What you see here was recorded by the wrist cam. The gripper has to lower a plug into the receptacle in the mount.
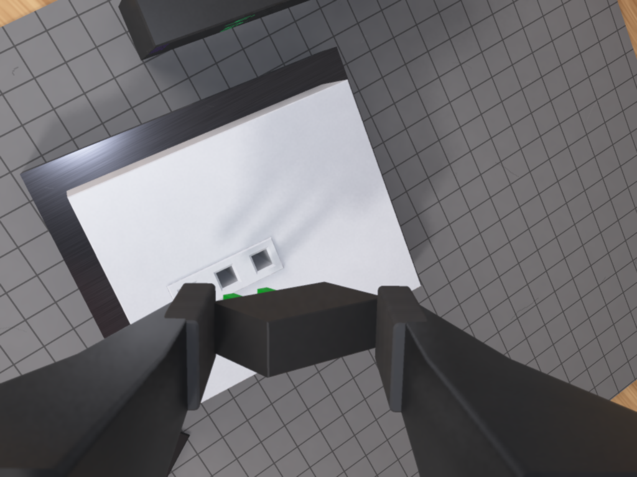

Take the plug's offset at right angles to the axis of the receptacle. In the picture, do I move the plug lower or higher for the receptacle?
Move it higher in the picture.
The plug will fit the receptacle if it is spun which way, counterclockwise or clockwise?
counterclockwise
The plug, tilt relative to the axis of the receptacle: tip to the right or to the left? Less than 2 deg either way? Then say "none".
Left
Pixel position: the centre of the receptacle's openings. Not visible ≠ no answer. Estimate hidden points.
x=227, y=277
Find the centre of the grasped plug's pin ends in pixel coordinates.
x=228, y=299
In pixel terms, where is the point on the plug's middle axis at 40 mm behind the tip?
x=316, y=330
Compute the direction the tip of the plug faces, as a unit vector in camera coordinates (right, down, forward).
[-0.64, -0.12, 0.76]
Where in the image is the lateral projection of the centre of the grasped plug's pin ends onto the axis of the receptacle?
x=236, y=284
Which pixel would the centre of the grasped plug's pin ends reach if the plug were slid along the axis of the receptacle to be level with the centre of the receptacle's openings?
x=220, y=291
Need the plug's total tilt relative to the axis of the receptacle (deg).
20 deg
